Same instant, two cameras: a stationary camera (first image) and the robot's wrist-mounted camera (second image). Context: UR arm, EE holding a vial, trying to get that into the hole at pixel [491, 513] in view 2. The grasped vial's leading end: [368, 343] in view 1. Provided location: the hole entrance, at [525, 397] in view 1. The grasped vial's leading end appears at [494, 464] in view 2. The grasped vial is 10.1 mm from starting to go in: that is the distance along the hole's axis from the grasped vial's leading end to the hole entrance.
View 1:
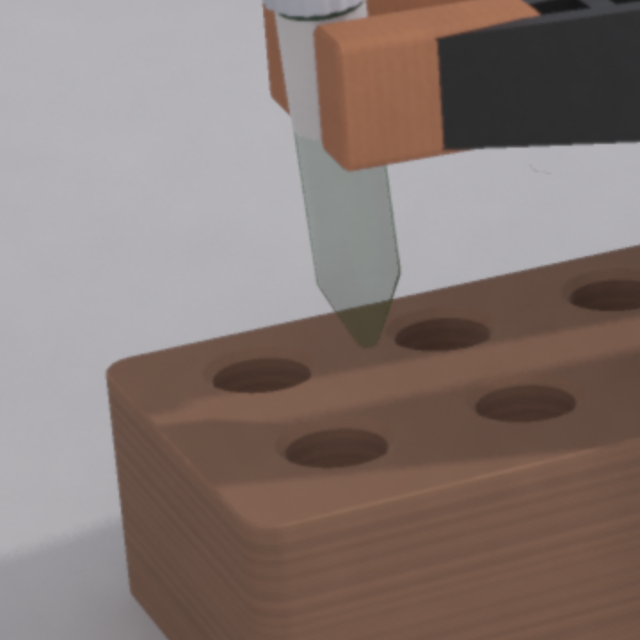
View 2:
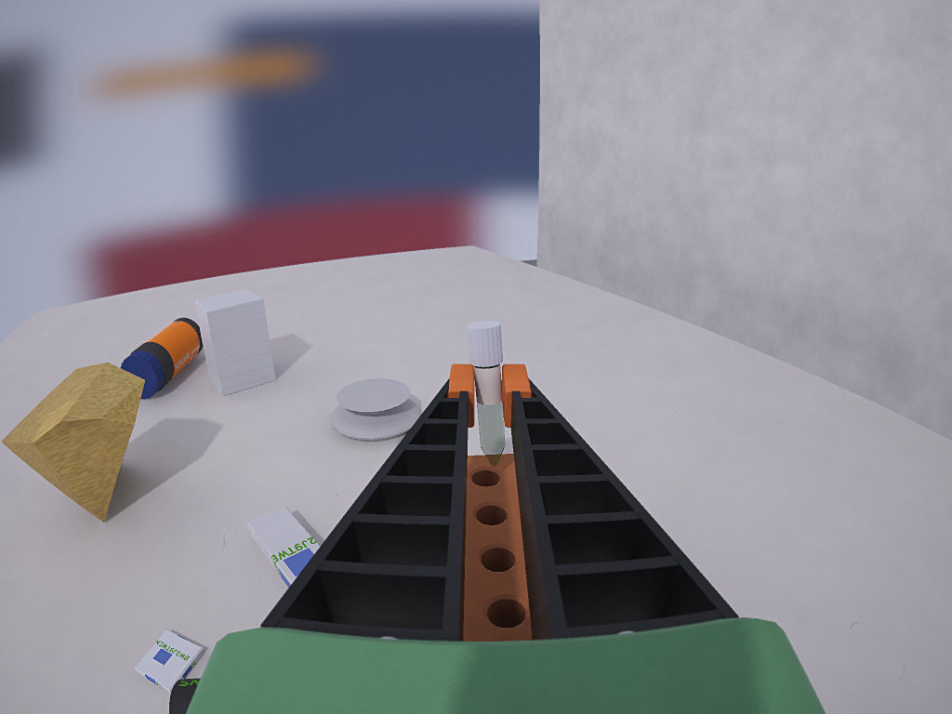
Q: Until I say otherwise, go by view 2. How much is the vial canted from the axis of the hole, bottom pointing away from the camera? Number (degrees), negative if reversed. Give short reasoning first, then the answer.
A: If it were straight, the vial would be seen about 55° from end-on
It's seen about 60° from end-on
Its upper end leans 60 - 55 = 5° farther from the camera, so its bottom points closer to the camera
So: -5
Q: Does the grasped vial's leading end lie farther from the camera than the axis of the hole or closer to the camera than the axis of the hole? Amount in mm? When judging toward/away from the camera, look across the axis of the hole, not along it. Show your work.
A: View 2: bottom at [494, 464], hole at [491, 513]
View 1: bottom at [368, 343], hole at [525, 397]
Let g be the gap along the axis, d the offset away from view 2's camera, and s the offset to the right in view 2
s ≈ 0.7 mm
In view 2 it looks 19.7 mm out along the axis: 0.76 g + 0.65 d = 19.7
In view 1 it looks -17.9 mm across the axis (right is positive): -0.95 d - 0.3 s = -17.9
Solving: g = 10.0 mm, d = 18.6 mm
So: 18.6 mm farther
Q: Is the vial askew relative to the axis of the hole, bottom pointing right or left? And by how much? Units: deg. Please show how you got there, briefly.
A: Bottom at [494, 464]
50 mm back along its center line: [485, 345]
If it were straight, that would be at [496, 349]
The difference has a component of 11.2 px left
At about 2.75 px/mm, that's 11.2 / 2.75 = 4.1 mm
Its upper end leans asin(4.1 / 50) = 5° that way, so its bottom points right
So: 5 degrees right
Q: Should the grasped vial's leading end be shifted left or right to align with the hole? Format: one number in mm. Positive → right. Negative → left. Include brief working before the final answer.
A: Bottom at [494, 464], hole at [491, 513]
Gap along the axis ≈ 10.1 mm
Pushed straight in, it lands at [493, 484]
Its miss has a component of 1.8 px right
Scale that way ≈ 2.51 px/mm
Offset = 1.8 / 2.51 = 0.7 mm
So: -0.7
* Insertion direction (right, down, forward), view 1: [0.05, 0.90, 0.44]
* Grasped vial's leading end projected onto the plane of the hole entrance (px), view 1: [373, 421]
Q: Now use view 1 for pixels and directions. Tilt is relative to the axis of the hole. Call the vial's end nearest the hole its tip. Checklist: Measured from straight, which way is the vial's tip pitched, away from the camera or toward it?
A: The tip is pitched 6° away from the camera.
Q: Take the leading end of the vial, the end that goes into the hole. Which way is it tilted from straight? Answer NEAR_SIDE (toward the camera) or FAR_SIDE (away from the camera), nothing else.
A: FAR_SIDE
